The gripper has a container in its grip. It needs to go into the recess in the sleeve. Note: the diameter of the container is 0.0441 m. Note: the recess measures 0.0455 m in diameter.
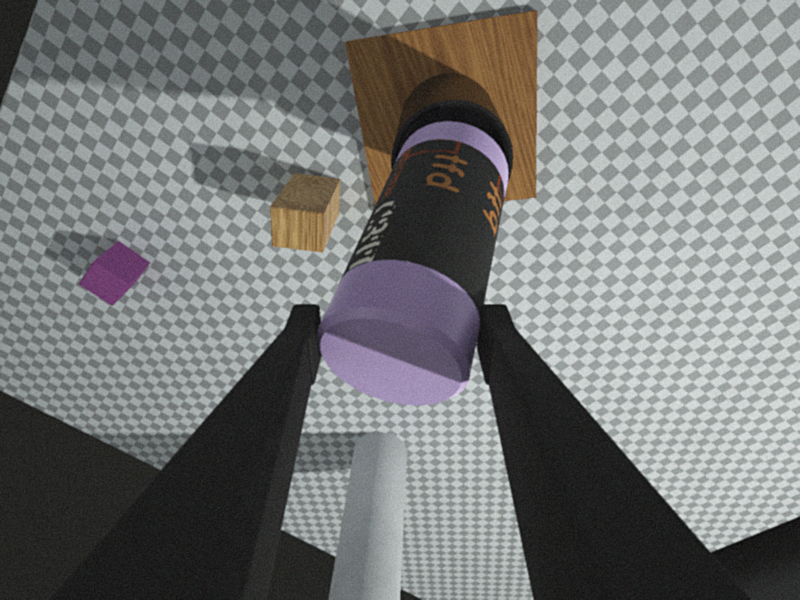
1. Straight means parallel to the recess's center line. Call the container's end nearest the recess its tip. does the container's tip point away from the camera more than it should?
no
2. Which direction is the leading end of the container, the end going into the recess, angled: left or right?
right
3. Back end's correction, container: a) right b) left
a
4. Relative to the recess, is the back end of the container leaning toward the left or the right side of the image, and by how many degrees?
Toward the left side, 13.7 degrees
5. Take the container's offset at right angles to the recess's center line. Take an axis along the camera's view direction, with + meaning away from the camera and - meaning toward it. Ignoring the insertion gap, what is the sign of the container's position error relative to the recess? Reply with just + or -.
-
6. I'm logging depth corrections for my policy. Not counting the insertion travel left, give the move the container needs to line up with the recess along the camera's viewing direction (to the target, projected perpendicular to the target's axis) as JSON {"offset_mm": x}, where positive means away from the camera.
{"offset_mm": 1.2}
